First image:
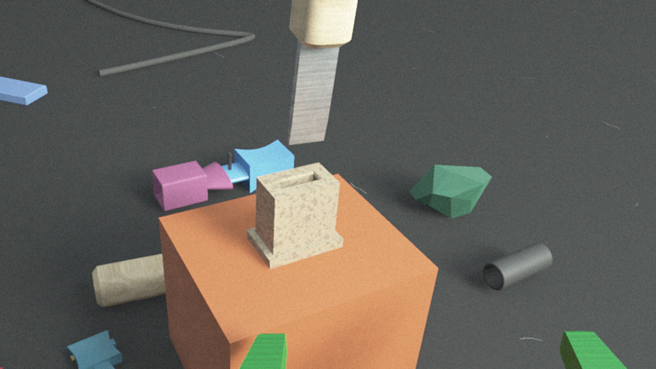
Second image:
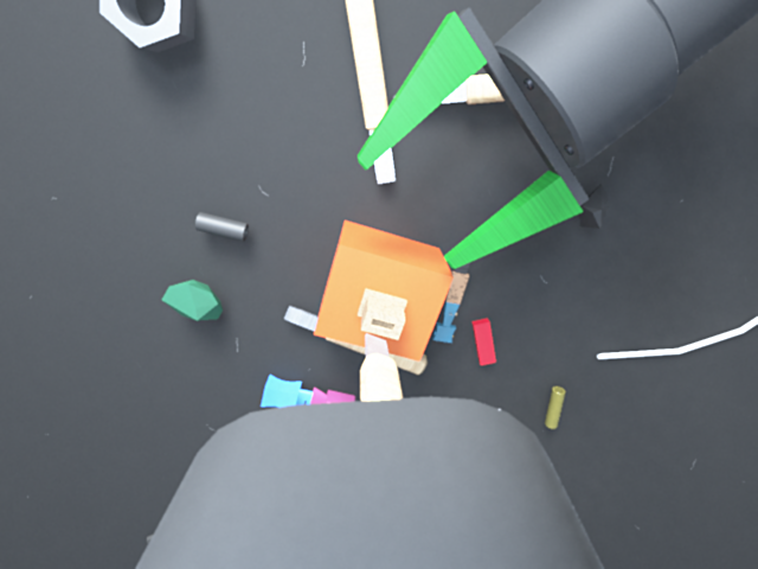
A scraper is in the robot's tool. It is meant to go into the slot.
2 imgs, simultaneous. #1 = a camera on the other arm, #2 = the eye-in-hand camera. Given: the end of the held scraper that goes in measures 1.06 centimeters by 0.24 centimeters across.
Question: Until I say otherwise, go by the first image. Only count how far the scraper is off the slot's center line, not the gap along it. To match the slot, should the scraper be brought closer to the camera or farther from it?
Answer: Closer

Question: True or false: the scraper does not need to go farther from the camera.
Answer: True

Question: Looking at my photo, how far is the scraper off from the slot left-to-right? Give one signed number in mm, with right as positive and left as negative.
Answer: +1.5 mm

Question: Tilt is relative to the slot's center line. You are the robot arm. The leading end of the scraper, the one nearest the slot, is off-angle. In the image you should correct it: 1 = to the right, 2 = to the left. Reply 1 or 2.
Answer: 1

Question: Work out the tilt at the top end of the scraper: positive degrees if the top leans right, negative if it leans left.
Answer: +3°

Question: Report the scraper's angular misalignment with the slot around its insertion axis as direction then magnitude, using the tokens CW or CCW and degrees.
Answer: CW 6

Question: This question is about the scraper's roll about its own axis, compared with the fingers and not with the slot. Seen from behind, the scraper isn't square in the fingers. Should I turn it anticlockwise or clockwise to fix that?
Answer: anticlockwise

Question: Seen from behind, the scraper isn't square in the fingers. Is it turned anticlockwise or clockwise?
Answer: clockwise

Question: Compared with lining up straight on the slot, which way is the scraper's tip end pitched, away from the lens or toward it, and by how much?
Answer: Away from the lens, 5°

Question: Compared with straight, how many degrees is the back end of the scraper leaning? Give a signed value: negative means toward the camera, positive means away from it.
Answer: -5°
